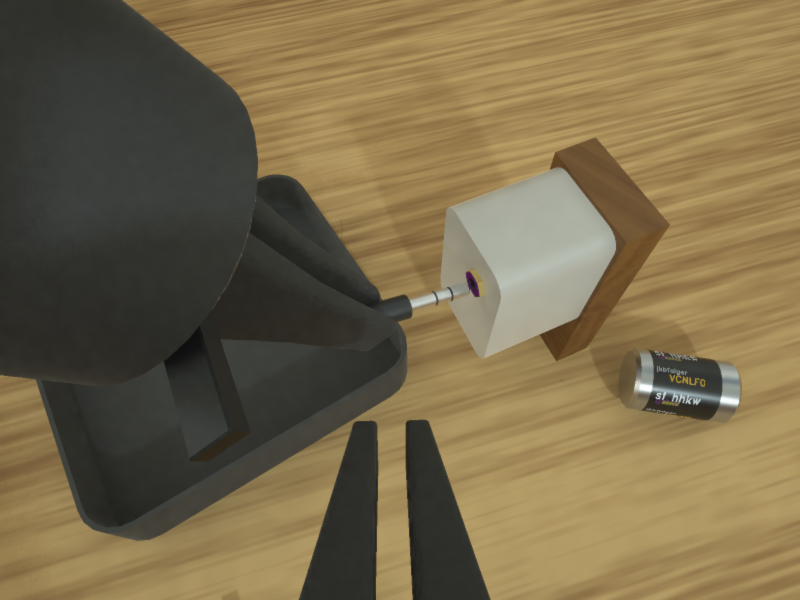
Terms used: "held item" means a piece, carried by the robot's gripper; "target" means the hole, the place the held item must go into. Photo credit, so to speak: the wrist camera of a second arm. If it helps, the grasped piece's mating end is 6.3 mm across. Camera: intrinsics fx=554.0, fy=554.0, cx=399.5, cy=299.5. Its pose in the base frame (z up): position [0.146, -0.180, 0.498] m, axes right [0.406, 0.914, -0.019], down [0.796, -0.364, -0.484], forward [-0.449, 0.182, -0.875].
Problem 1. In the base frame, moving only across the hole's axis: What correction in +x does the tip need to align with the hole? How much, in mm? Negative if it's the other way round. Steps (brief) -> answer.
Move down in the image ≈ -1.0 mm, along [0.90, 0.00, -0.43]
Move away from the camera ≈ 0.0 mm, along [-0.43, 0.00, -0.90]
x: -1.0 × 0.9 + 0.0 × -0.43 = -0.9 mm
Answer: -0.9
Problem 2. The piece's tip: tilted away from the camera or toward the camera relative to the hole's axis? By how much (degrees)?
12° away
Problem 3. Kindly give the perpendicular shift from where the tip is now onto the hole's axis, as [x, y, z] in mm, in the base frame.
[-0.9, 0.0, 0.5]
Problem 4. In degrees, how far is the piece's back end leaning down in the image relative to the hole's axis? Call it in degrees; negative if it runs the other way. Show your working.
Tip at [467, 288]
30 mm back along its center line: [406, 306]
If it were straight, that would be at [404, 314]
The difference has a component of 6.4 px up in the image
At about 2.37 px/mm, that's 6.4 / 2.37 = 2.7 mm
Its back end leans asin(2.7 / 30) = 5° that way, so its tip points down in the image
Answer: -5
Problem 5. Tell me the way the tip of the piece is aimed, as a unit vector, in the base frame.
[-0.01, 0.97, -0.23]
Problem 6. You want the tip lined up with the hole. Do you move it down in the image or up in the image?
Up
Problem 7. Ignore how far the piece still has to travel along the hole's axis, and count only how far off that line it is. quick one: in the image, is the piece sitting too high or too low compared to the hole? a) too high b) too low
b
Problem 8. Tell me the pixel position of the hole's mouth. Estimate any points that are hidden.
[472, 284]
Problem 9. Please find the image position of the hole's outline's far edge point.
[470, 285]
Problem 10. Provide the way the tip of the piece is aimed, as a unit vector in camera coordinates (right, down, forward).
[0.89, -0.25, 0.38]
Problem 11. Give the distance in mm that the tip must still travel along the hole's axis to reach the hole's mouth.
3.0 mm
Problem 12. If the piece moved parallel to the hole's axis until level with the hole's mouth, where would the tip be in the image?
[473, 286]
